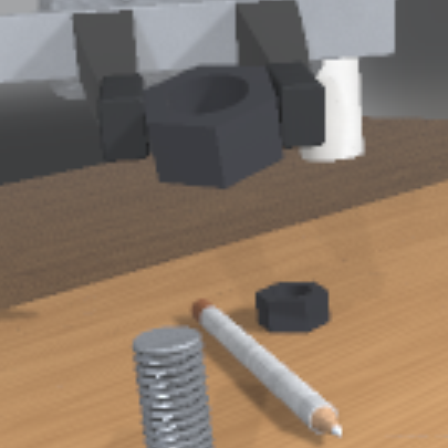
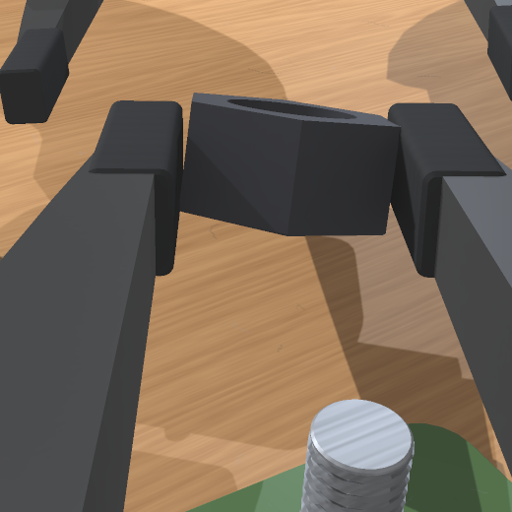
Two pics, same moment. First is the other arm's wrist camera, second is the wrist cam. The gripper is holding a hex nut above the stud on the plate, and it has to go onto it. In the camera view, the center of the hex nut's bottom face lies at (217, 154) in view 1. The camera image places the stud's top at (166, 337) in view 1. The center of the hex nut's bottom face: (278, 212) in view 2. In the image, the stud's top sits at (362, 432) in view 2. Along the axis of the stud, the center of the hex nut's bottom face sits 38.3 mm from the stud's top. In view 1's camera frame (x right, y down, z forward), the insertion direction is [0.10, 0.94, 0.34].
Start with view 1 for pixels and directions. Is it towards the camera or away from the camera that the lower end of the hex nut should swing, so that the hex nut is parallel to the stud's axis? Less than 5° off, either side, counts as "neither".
towards
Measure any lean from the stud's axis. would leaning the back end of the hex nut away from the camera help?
yes
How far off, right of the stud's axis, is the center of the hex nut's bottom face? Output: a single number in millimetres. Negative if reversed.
15.1
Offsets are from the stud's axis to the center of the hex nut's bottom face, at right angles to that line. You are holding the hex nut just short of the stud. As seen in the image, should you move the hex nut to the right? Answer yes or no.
No
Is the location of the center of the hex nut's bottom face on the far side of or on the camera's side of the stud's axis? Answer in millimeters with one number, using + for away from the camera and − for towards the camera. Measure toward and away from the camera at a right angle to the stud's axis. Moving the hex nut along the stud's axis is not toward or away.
1.6
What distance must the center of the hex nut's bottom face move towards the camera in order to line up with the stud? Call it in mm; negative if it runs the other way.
1.6
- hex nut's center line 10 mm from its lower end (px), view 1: (210, 110)
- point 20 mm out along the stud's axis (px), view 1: (155, 249)
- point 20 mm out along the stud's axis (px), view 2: (377, 323)
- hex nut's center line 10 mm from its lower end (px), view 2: (288, 136)
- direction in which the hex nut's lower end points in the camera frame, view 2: [-0.12, 0.99, 0.11]
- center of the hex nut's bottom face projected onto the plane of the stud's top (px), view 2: (260, 435)
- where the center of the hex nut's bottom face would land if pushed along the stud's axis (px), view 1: (234, 327)
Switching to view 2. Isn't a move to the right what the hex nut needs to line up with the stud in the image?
Yes
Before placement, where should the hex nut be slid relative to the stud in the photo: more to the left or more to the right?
It should be slid more to the right.
